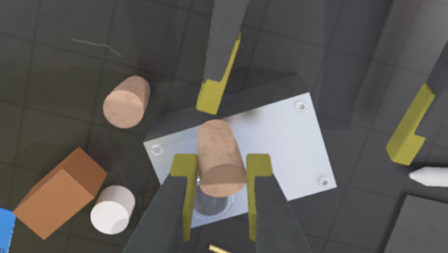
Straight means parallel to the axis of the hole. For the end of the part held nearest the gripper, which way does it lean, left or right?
right

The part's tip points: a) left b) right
a

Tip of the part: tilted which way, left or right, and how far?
11.2° to the left

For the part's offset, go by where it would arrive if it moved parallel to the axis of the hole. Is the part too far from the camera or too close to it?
Too close to the camera, by 39 mm.

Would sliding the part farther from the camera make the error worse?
No

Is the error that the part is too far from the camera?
No

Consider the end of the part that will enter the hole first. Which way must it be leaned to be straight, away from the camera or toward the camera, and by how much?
Away from the camera, 17.7°

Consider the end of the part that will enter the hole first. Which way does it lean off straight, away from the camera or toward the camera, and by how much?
Toward the camera, 17.7°

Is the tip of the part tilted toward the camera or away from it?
toward
